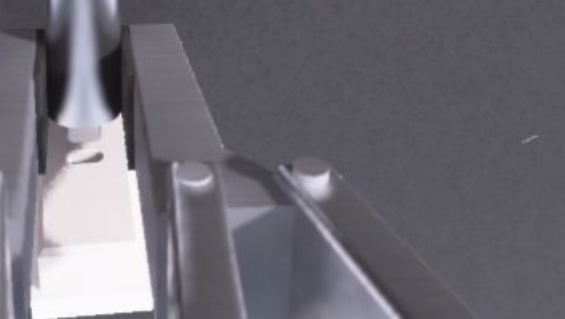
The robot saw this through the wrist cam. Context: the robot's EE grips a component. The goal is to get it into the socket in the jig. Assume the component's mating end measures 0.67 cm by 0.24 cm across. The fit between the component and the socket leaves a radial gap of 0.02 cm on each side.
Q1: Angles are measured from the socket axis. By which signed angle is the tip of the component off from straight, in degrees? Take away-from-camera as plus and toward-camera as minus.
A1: -4°
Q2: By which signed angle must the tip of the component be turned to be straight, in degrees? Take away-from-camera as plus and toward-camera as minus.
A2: +4°
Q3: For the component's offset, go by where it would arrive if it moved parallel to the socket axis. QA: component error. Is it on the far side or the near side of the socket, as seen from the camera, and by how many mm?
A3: Far side, 1.2 mm
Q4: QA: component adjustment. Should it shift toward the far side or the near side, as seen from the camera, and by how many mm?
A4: Near side, 1.2 mm
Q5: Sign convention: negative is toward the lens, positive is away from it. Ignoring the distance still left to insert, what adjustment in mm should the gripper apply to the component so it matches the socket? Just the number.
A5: -1.2
